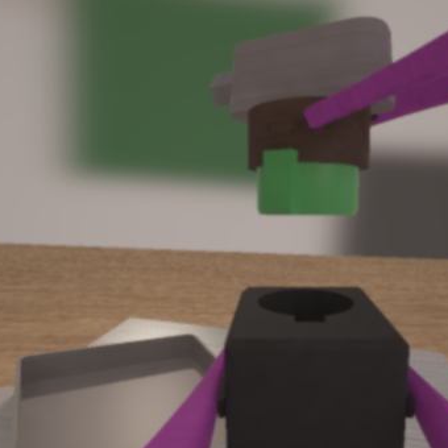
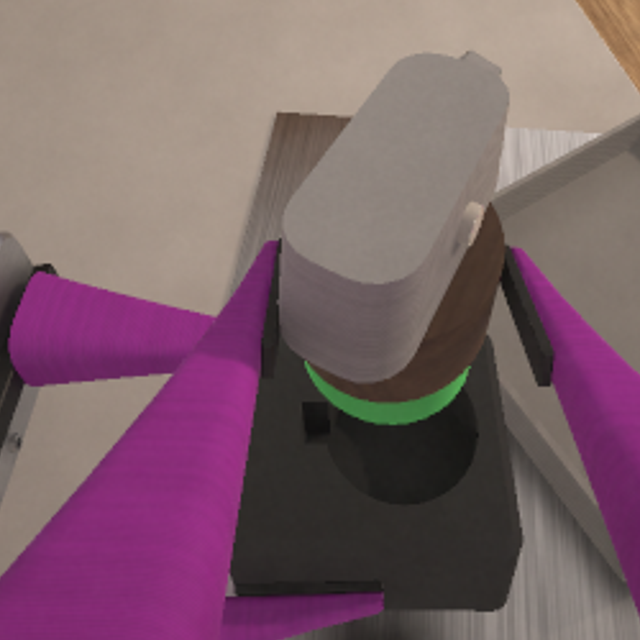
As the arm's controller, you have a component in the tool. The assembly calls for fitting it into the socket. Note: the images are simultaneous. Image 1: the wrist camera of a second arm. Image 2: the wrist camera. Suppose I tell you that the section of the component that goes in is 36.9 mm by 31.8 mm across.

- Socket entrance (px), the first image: [305, 301]
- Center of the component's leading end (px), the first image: [306, 214]
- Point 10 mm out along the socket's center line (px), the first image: [305, 272]
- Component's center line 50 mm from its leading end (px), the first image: [308, 51]
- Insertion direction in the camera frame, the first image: [0.00, 0.99, 0.15]
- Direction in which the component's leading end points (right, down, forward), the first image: [-0.01, 1.00, 0.10]
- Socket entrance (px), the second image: [400, 422]
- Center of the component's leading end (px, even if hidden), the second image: [385, 345]
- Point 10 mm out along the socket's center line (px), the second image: [401, 398]
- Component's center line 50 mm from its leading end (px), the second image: [405, 160]
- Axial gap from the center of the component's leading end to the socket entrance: 29.4 mm
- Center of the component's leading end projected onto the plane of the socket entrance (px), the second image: [385, 421]
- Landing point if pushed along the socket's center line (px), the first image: [305, 303]

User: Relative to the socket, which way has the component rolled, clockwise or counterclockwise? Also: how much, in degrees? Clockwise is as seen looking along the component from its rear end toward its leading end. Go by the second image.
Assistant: Clockwise, 27°

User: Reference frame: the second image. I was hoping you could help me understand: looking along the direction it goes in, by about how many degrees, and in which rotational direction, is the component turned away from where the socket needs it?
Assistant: 27° clockwise

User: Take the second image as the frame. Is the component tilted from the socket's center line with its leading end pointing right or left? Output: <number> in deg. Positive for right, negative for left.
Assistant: -3

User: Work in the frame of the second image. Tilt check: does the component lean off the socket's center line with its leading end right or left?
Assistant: Left
